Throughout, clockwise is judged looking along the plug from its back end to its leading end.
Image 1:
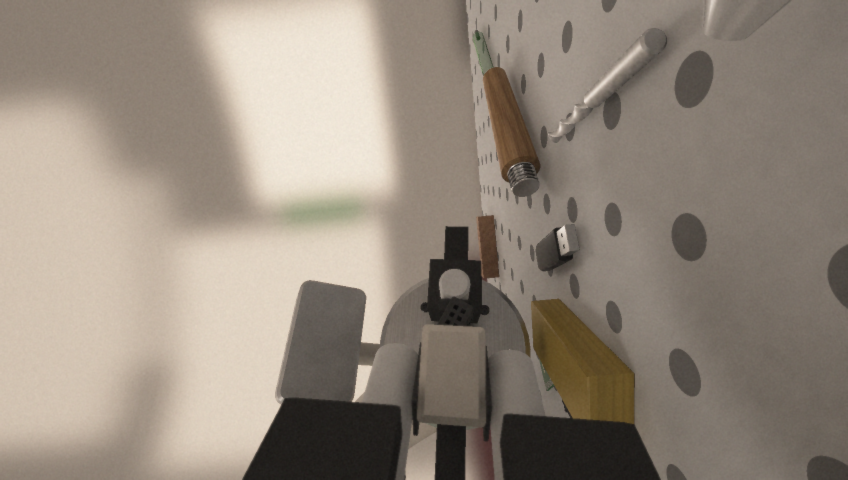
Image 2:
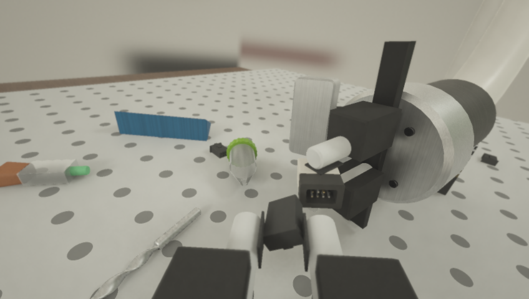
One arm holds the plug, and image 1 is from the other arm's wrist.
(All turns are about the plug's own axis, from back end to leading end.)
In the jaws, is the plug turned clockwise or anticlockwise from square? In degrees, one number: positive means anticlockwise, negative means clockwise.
27

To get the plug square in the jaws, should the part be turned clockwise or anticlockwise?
clockwise
